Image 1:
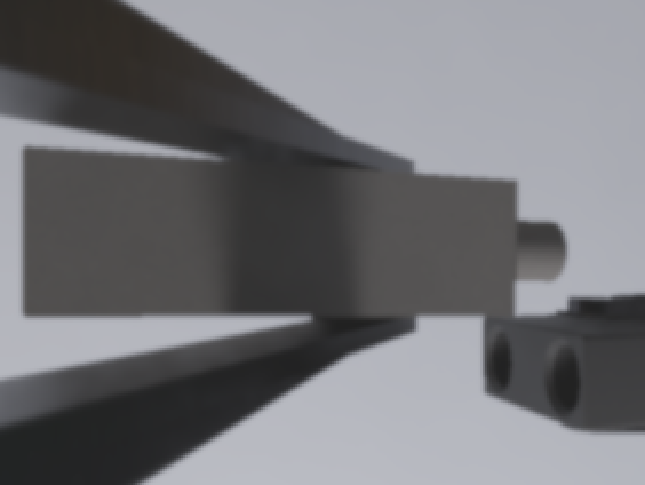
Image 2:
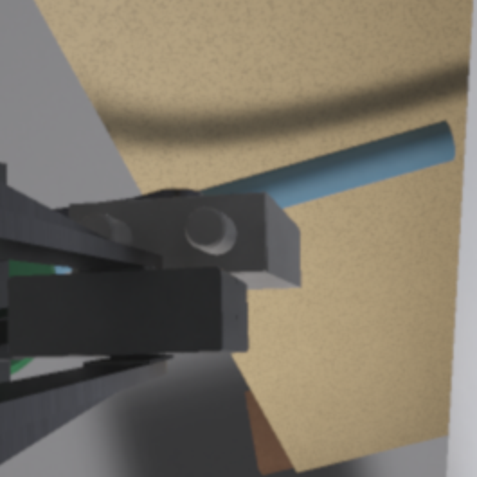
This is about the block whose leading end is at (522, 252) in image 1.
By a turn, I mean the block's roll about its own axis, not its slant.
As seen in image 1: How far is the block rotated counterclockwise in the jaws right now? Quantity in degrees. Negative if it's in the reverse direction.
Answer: 1

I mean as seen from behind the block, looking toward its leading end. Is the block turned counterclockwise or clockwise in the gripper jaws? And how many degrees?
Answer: counterclockwise, 1°

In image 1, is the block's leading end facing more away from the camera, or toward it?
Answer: away

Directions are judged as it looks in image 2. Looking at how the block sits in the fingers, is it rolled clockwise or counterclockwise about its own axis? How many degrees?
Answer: clockwise, 1°
